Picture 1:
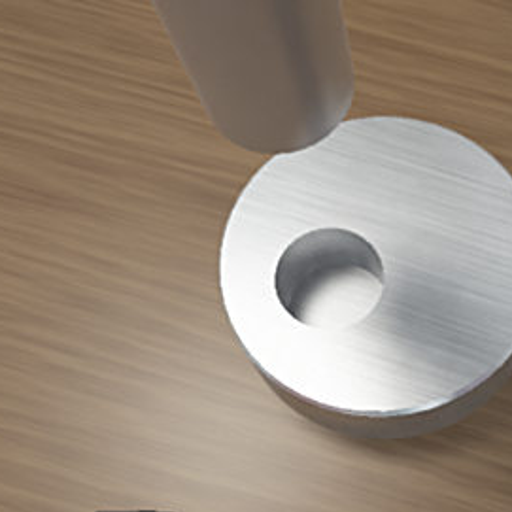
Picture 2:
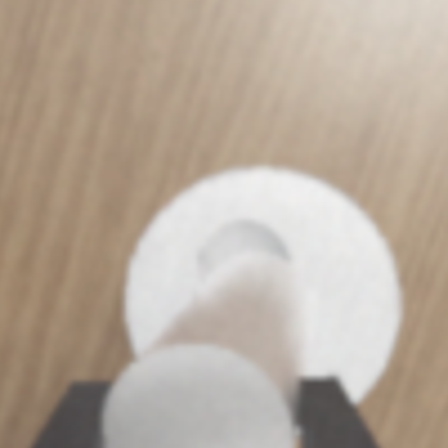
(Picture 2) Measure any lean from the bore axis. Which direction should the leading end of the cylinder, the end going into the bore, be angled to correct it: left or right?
left
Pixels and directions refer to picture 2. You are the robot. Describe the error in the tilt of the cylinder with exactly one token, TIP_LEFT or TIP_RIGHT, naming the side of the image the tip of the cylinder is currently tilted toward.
TIP_RIGHT
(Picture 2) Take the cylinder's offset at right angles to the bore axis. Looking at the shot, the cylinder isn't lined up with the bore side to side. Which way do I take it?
Left
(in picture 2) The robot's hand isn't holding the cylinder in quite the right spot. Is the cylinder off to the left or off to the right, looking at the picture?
It's off to the right.
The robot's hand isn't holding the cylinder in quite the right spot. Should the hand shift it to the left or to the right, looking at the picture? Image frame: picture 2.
It should shift it to the left.
